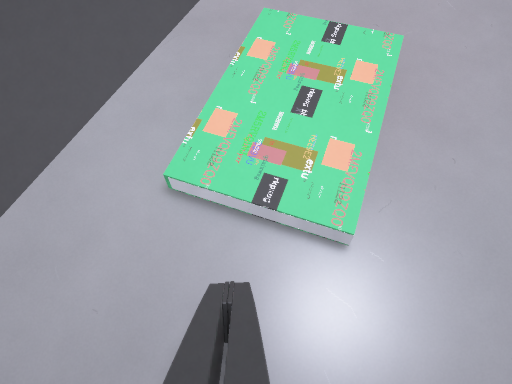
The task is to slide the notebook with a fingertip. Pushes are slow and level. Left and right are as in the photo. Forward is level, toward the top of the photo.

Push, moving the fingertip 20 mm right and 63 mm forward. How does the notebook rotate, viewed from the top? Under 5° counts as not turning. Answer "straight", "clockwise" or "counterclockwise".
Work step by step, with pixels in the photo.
The push goes from (230, 299) to (279, 158).
In the photo, it goes mostly up.
The center of mass is at (298, 104).
The push's line passes through the center of mass.
Pushing up, through the center of mass, slides it with almost no turn.
Answer: straight
